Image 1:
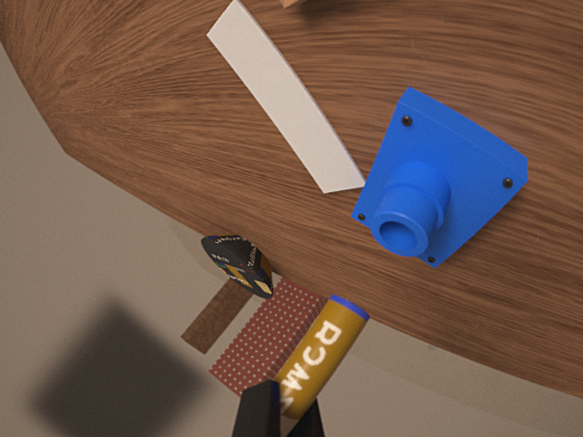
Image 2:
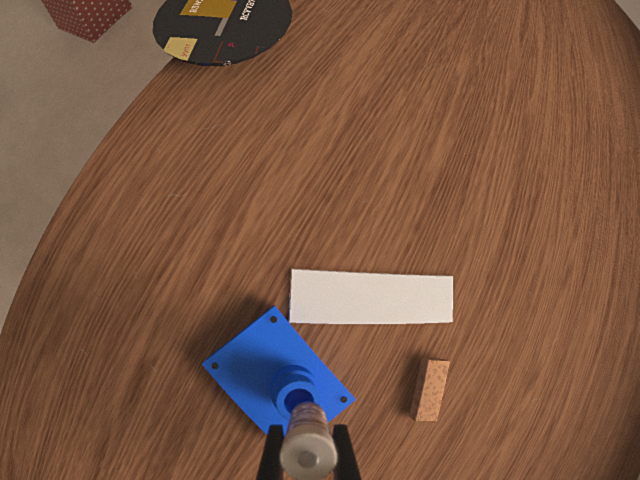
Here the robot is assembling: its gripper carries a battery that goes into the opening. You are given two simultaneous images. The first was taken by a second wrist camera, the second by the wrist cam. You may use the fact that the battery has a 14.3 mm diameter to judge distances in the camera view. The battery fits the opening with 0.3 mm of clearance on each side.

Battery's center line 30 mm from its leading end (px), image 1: (298, 384)
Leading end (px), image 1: (351, 305)
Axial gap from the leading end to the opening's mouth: 30.2 mm
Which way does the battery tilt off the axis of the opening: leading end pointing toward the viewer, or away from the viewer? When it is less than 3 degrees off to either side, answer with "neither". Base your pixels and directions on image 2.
Away
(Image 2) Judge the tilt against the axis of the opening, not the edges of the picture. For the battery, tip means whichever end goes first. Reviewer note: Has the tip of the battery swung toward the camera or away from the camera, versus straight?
The tip has swung 12° away from the camera.
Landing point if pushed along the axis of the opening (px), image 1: (389, 236)
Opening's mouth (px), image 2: (299, 402)
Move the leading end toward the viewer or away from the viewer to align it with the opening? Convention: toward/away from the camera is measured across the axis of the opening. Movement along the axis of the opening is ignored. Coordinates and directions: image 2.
Away
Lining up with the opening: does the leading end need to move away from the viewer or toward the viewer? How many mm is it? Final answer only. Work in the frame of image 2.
Away, 3.5 mm
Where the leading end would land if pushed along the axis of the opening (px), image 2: (298, 395)
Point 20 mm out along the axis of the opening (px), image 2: (304, 417)
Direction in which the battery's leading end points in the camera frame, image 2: [-0.01, 0.34, 0.94]
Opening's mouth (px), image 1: (397, 236)
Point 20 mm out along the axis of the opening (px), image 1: (374, 280)
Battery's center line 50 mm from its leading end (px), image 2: (308, 458)
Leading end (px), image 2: (308, 418)
